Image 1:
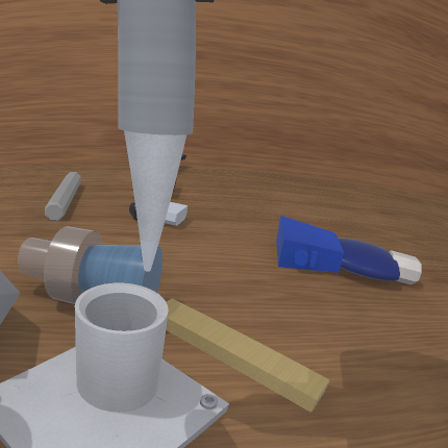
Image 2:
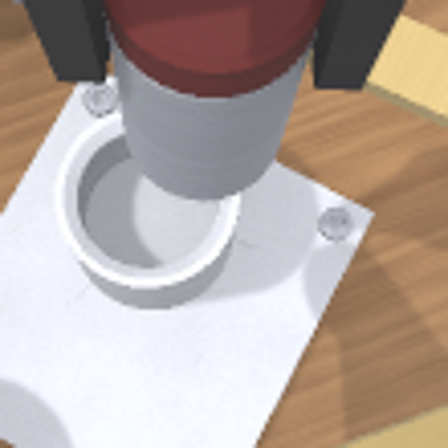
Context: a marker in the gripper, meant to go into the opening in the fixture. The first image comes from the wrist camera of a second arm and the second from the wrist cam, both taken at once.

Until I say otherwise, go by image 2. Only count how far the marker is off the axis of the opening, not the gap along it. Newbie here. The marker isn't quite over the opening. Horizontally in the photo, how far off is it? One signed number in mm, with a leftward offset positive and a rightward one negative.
-8.2 mm
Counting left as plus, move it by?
8.2 mm
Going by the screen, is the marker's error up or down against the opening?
The error is down on the screen.
